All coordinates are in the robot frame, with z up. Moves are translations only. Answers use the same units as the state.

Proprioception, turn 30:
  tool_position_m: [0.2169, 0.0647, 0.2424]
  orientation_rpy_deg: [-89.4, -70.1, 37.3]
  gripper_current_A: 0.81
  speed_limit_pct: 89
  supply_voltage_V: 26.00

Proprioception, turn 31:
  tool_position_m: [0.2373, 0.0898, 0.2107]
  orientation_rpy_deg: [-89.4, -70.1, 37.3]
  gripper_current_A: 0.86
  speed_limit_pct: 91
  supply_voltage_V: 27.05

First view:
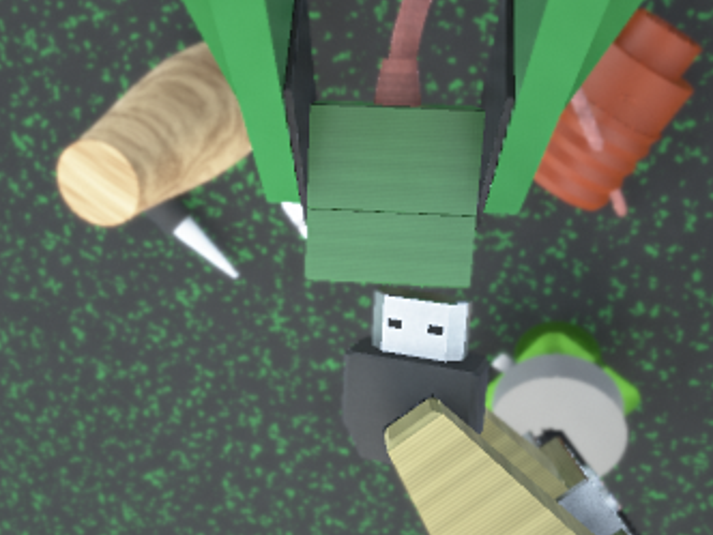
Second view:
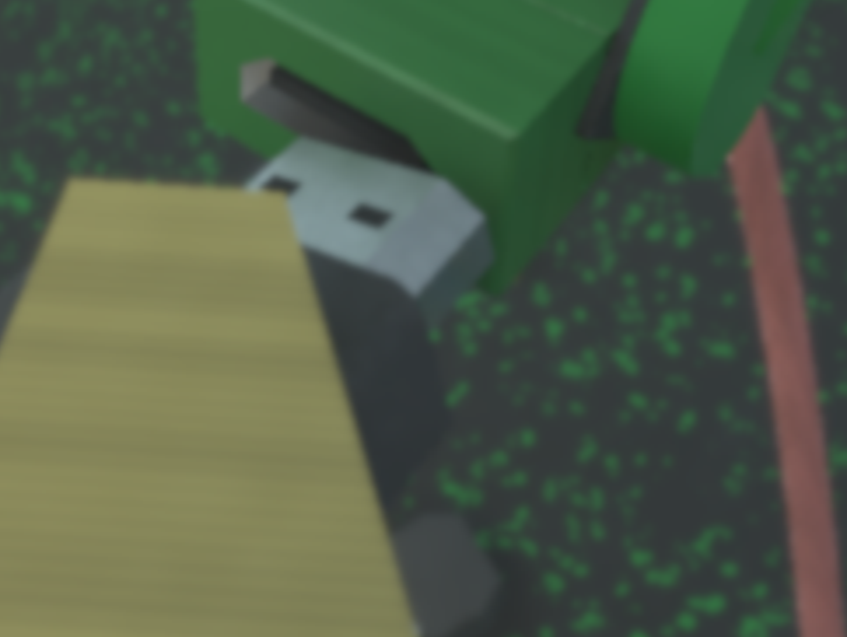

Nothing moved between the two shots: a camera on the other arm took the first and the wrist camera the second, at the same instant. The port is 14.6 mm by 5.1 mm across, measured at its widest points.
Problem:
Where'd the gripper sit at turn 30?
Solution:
[0.2169, 0.0647, 0.2424]

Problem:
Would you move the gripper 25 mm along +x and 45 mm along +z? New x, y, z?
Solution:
[0.2623, 0.0898, 0.2557]
